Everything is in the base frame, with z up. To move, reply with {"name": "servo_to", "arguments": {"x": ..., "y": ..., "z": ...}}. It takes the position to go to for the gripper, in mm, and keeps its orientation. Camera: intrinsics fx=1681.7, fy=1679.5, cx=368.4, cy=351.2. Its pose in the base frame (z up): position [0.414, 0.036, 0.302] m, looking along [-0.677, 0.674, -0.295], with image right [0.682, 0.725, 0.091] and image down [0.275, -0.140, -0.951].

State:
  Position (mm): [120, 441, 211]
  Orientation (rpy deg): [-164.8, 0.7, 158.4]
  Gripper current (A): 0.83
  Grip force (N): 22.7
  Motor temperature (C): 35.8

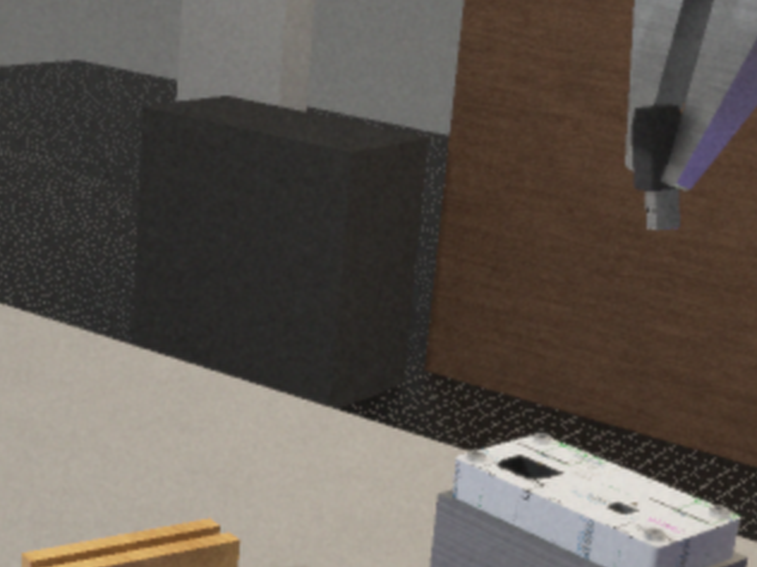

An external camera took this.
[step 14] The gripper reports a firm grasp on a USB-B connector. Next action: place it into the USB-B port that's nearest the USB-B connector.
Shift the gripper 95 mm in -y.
{"name": "servo_to", "arguments": {"x": 120, "y": 346, "z": 211}}

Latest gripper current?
0.83 A
